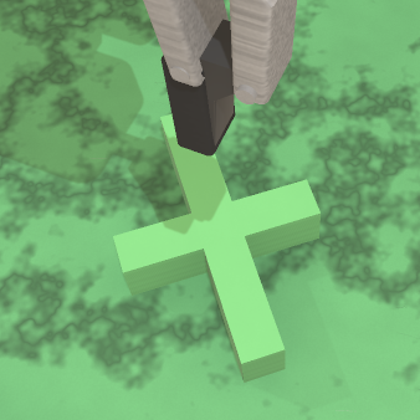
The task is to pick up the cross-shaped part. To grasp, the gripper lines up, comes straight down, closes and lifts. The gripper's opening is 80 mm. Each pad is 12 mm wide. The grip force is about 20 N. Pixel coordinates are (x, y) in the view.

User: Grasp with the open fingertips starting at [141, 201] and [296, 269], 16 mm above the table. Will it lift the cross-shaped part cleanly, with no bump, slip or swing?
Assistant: Yes.
